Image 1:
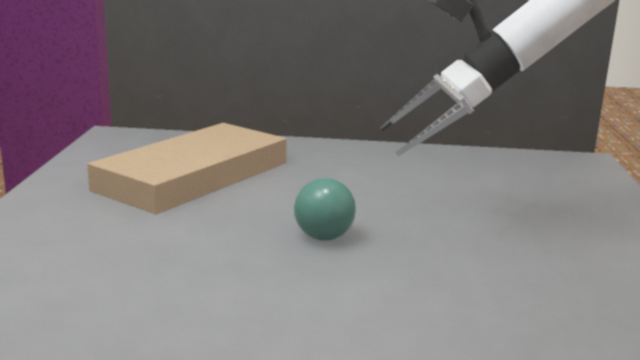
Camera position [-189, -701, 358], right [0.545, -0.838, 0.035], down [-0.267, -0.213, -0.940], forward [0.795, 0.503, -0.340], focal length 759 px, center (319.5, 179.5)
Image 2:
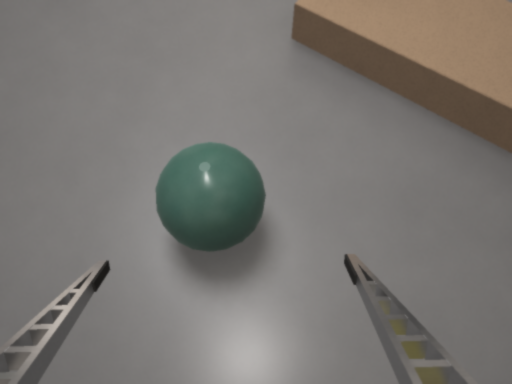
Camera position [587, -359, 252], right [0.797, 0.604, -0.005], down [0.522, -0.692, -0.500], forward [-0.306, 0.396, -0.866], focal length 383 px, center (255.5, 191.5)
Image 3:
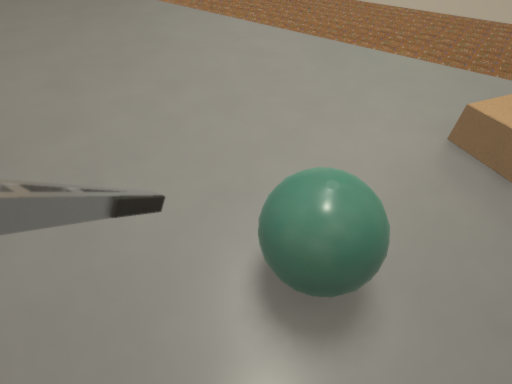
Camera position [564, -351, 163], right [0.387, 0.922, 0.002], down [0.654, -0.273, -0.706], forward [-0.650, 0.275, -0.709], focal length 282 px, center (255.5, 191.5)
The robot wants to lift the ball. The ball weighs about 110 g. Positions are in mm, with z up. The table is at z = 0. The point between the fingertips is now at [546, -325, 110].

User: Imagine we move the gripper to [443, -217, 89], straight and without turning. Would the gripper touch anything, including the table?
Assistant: No.
